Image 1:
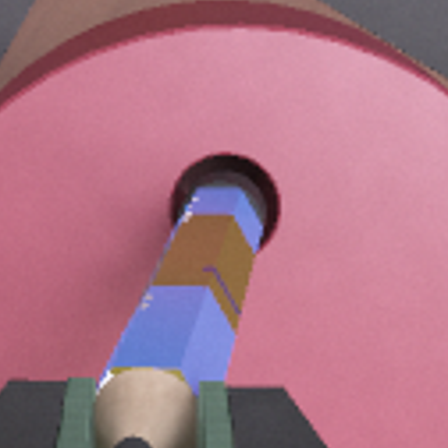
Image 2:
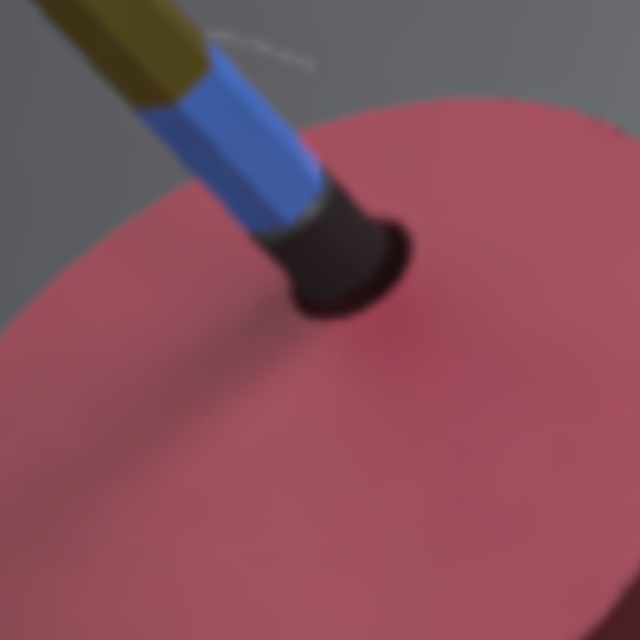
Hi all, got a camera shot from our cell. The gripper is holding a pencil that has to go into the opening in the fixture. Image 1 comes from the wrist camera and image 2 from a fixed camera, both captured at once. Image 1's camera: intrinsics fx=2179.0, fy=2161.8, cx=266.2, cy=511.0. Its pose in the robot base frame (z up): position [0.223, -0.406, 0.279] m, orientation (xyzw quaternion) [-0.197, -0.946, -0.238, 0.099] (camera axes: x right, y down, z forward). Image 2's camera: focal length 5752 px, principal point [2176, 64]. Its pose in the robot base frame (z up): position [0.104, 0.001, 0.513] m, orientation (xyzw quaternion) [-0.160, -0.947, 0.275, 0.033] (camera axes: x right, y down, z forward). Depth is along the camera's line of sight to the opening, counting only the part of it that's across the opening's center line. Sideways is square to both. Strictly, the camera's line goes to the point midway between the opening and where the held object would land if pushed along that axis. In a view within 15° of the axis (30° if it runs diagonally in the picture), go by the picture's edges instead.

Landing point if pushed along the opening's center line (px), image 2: [350, 270]
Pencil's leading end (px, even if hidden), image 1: [225, 211]
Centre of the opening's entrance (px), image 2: [351, 268]
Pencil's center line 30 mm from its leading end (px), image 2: [162, 65]
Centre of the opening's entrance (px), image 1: [225, 208]
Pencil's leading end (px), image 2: [347, 267]
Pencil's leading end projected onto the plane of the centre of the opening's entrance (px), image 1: [225, 210]
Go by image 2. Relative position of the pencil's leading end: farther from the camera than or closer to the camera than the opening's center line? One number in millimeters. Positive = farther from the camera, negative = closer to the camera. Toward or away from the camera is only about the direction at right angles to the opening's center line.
-0.2
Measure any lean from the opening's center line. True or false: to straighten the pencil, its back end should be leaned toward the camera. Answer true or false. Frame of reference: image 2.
true
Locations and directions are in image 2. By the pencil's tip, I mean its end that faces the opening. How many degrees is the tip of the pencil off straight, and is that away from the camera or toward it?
4°, toward the camera
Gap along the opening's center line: 0.5 mm
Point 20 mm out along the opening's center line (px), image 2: [245, 134]
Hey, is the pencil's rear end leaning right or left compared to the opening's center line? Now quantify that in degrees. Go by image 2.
Left, 3°
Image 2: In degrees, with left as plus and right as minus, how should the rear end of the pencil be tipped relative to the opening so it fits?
-3°
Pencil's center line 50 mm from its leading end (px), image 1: [194, 293]
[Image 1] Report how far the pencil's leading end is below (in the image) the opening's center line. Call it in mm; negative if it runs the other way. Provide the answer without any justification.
0.2
